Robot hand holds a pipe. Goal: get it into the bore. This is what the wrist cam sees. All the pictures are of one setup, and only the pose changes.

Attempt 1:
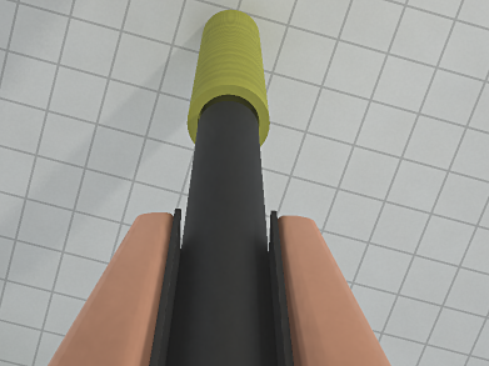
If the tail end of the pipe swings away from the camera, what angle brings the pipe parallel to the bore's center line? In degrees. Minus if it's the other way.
0
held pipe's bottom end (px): (228, 129)
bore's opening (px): (228, 123)

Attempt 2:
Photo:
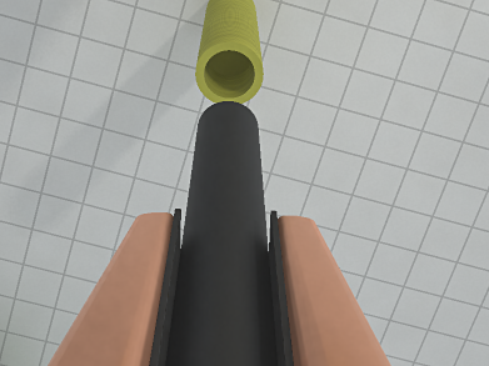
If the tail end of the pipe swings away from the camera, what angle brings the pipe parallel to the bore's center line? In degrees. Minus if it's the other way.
0
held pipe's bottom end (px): (228, 129)
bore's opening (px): (229, 74)

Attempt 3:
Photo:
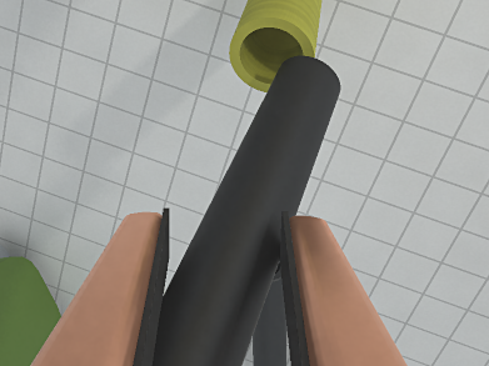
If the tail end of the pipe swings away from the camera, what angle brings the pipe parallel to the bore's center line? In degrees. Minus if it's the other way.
-11
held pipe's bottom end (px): (308, 81)
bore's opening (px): (271, 56)

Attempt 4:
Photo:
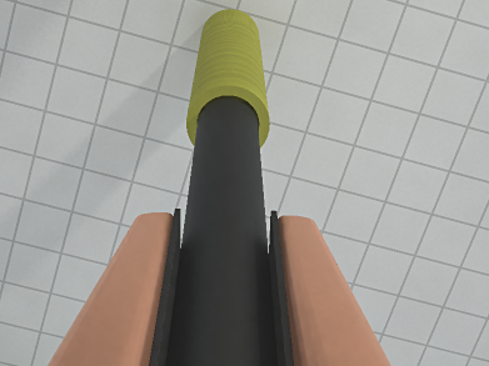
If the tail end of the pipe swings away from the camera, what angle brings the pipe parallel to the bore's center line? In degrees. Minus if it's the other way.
0
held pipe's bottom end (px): (227, 127)
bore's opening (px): (228, 124)

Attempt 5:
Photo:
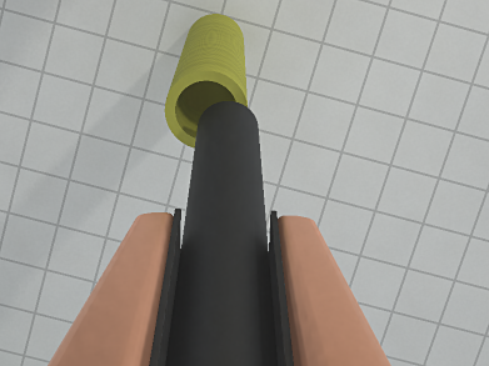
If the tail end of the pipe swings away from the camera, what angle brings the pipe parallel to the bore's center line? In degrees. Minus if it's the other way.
-4
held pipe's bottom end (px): (228, 129)
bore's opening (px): (206, 110)

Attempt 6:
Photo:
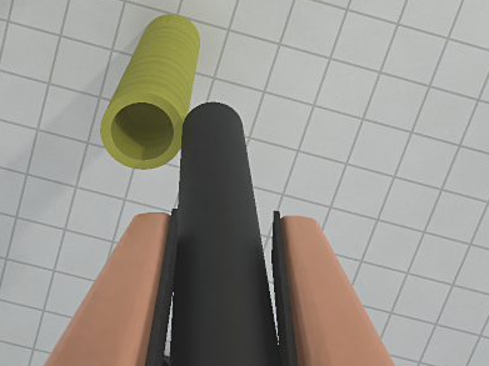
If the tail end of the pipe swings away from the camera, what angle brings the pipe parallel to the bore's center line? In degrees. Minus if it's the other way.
1
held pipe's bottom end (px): (212, 130)
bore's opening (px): (142, 131)

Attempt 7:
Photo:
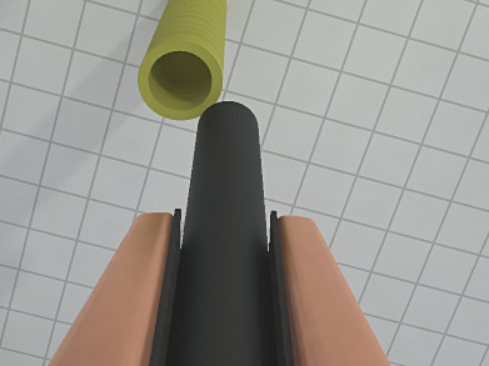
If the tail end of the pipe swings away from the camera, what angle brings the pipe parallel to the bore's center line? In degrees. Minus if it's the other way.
0
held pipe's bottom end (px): (228, 129)
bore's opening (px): (180, 81)

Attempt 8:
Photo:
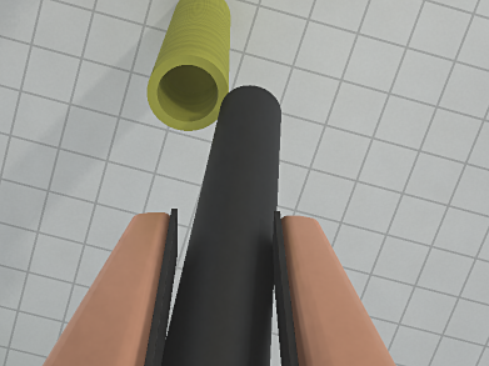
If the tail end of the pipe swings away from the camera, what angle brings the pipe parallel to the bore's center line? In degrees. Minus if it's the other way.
-6
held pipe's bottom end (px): (250, 112)
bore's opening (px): (187, 93)
